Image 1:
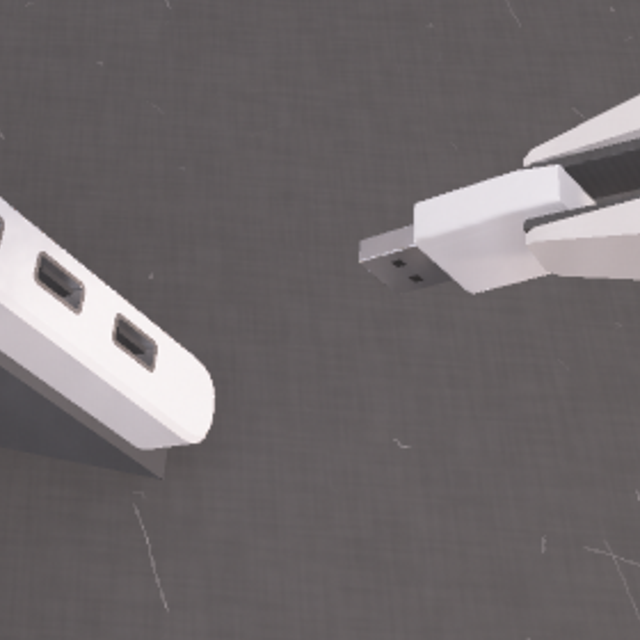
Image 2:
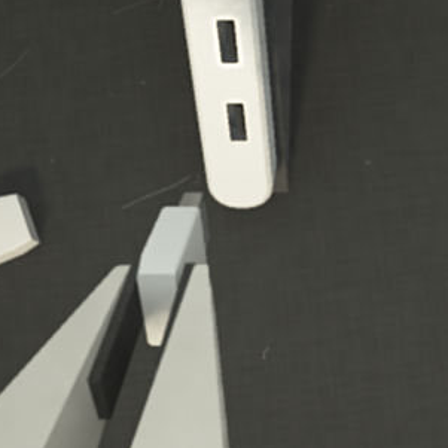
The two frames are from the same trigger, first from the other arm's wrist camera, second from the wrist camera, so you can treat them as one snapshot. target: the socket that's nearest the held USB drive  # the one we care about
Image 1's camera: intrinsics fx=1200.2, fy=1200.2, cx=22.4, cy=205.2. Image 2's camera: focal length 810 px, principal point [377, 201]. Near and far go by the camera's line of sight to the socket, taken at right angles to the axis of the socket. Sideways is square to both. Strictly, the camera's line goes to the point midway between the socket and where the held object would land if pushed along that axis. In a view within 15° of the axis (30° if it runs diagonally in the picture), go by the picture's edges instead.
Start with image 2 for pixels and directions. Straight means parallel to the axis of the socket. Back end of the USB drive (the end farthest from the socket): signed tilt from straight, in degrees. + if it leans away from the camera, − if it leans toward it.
-5°

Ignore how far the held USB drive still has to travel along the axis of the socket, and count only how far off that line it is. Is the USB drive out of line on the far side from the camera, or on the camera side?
On the camera side, 7.1 mm.

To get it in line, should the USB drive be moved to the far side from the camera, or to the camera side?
To the far side from the camera, 7.1 mm.

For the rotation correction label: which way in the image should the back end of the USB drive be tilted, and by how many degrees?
Right, 2°

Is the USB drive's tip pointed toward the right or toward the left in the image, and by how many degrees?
Toward the right, 2°
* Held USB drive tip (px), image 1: [378, 268]
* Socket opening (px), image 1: [135, 342]
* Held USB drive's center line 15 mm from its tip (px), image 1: [458, 244]
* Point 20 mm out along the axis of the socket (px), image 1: [217, 326]
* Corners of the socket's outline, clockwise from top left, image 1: [118, 316], [154, 346], [151, 368], [114, 339]
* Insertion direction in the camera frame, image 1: [-0.74, 0.23, 0.63]
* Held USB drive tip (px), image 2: [196, 215]
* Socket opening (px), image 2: [236, 122]
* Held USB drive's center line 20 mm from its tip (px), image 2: [178, 264]
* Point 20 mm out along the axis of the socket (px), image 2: [226, 158]
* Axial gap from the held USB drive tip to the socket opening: 57.7 mm
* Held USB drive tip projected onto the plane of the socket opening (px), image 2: [233, 98]
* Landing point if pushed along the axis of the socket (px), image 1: [112, 325]

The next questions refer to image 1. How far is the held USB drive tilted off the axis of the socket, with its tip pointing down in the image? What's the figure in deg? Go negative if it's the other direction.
4

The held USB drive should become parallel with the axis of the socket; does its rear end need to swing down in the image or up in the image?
Down

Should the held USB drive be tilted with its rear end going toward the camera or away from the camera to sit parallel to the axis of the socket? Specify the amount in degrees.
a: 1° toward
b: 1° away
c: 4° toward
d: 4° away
d

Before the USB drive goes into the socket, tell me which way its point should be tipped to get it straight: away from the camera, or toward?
Toward
